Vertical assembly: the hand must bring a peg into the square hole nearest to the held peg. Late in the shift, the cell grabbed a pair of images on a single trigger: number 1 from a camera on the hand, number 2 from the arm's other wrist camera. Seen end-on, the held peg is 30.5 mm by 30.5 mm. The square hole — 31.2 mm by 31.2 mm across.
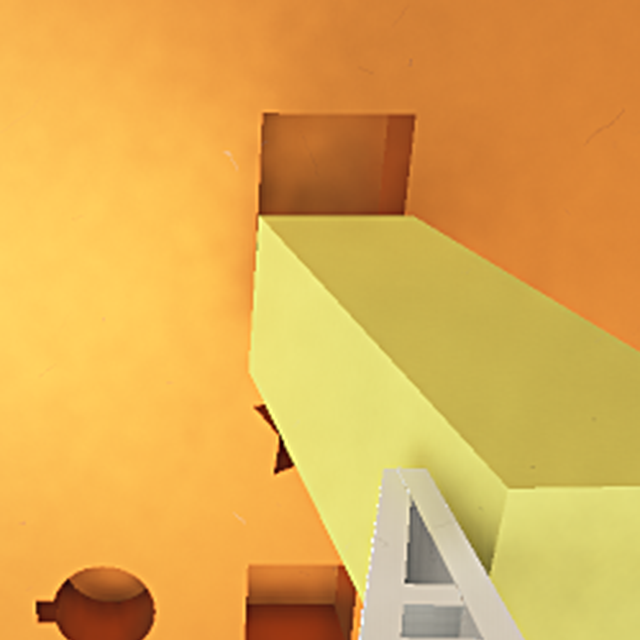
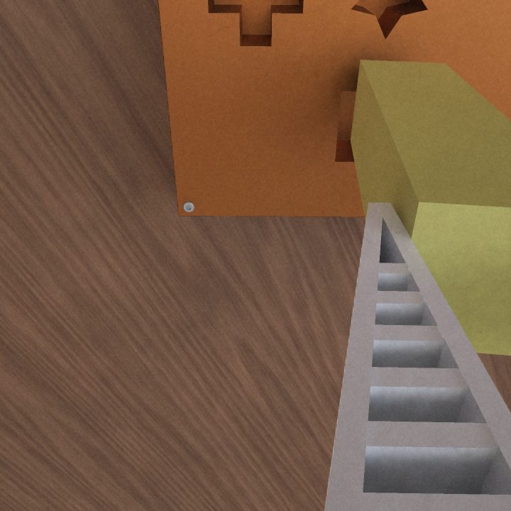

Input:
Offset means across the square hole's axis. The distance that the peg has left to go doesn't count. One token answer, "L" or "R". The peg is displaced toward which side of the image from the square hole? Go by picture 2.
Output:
R
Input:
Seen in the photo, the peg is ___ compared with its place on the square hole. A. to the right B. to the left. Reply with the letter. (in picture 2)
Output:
A
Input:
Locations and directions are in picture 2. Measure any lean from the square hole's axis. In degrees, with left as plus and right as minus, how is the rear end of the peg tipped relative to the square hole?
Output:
+5°
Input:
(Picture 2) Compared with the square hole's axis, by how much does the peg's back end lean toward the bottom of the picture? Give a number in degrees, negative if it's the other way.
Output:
-1
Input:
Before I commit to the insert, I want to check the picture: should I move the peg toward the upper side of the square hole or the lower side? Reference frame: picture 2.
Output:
Move it toward the lower side in the picture.
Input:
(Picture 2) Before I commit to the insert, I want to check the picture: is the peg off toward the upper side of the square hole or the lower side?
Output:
It's off toward the upper side in the picture.
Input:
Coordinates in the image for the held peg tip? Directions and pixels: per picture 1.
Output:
(329, 296)
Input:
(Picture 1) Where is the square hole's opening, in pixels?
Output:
(332, 195)
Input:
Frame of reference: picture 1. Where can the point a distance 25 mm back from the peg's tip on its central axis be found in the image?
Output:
(361, 332)
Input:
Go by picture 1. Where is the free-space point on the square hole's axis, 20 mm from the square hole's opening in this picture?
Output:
(348, 210)
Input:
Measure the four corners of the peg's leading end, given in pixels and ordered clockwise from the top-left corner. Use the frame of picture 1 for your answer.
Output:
(258, 215), (414, 216), (392, 369), (248, 370)
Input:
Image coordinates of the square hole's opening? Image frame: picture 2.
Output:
(373, 128)
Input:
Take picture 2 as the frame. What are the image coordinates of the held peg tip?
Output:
(395, 103)
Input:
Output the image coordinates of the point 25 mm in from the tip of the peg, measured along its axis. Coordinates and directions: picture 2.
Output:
(405, 122)
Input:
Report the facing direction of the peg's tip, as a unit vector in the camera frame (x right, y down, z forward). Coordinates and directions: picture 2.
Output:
[0.09, -0.52, 0.85]
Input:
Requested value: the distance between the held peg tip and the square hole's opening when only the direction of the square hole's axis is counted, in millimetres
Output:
20.2
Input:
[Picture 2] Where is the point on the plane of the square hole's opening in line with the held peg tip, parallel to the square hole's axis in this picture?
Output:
(384, 89)
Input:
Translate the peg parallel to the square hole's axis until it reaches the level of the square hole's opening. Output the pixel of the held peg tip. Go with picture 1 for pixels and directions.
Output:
(315, 274)
